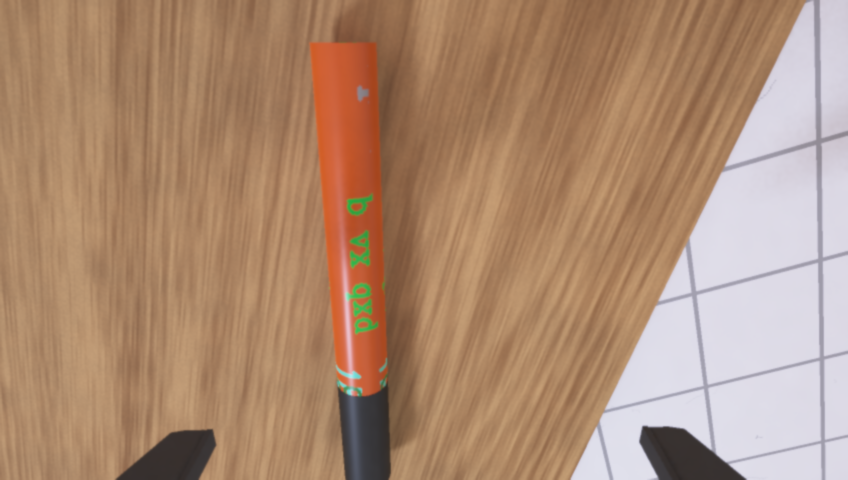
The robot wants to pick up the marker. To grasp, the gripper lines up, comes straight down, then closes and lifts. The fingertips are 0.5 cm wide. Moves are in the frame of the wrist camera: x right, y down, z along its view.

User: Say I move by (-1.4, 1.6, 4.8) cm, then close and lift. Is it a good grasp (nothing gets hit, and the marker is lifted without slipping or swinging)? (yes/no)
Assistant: no
